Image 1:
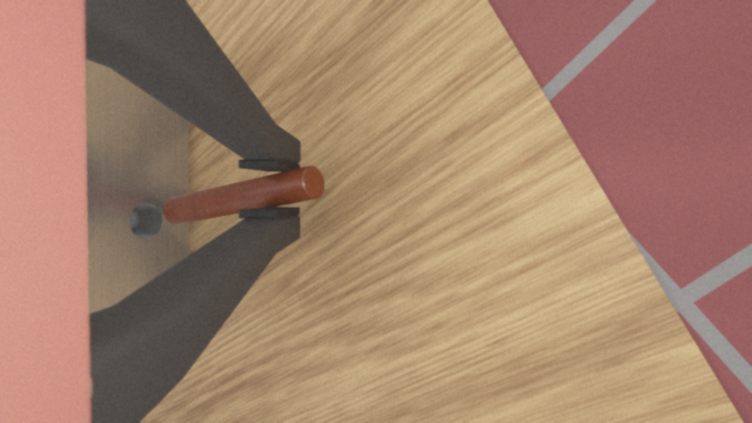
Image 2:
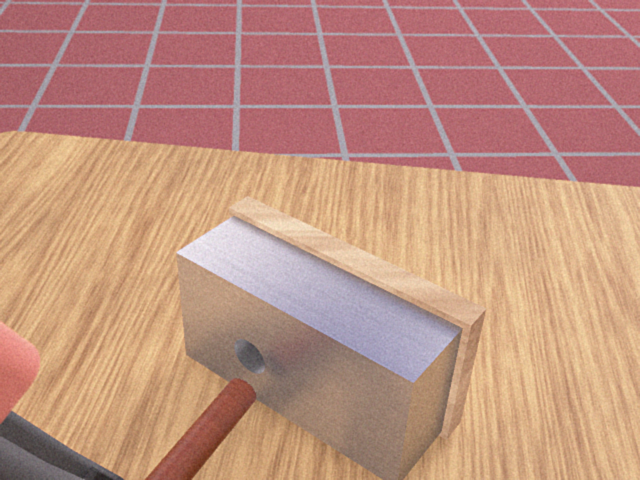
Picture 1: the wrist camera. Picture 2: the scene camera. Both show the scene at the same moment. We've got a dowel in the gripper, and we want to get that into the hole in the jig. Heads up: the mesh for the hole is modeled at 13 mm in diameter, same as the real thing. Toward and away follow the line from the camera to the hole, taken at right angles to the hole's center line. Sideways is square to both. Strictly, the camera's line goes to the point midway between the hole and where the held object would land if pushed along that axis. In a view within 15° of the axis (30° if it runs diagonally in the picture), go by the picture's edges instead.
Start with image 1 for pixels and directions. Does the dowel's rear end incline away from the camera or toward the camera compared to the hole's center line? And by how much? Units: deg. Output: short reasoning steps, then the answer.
Tip at (175, 211)
50 mm back along its center line: (273, 190)
If it were straight, that would be at (274, 215)
The difference has a component of 1.8 px toward the camera
At about 2.28 px/mm, that's 1.8 / 2.28 = 0.8 mm
Its rear end leans asin(0.8 / 50) = 1° that way, so its tip points away from the camera
Answer: Toward, 1°
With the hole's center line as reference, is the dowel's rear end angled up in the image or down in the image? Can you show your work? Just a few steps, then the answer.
Tip at (175, 211)
50 mm back along its center line: (273, 190)
If it were straight, that would be at (274, 215)
The difference has a component of 24.9 px up in the image
At about 3.2 px/mm, that's 24.9 / 3.2 = 7.8 mm
Its rear end leans asin(7.8 / 50) = 9° that way, so its tip points down in the image
Answer: Up
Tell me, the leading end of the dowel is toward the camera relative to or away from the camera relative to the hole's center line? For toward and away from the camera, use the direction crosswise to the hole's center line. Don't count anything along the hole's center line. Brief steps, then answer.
Image 1: tip at (175, 211), hole at (146, 221)
Image 2: tip at (243, 389), hole at (249, 356)
Let g be the gap along the axis, d the offset away from image 1's camera, and s the offset downward in image 1
s ≈ -4.2 mm
In image 1 it looks 9.3 mm out along the axis: 0.55 g + 0.84 d + 0.02 s = 9.3
In image 2 it looks 7.9 mm out along the axis: 0.85 g + 0.46 d + 0.25 s = 7.9
Solving: g = 6.9 mm, d = 6.6 mm
Answer: Away
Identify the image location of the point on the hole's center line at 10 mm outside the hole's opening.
(163, 222)
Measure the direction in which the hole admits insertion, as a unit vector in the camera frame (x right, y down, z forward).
[-0.84, -0.03, 0.55]
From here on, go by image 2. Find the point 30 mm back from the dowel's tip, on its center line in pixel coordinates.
(186, 458)
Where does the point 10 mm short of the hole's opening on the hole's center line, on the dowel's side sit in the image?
(227, 374)
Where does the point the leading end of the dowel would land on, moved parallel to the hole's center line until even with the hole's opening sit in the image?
(258, 377)
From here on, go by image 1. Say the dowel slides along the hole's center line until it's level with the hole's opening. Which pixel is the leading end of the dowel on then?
(163, 210)
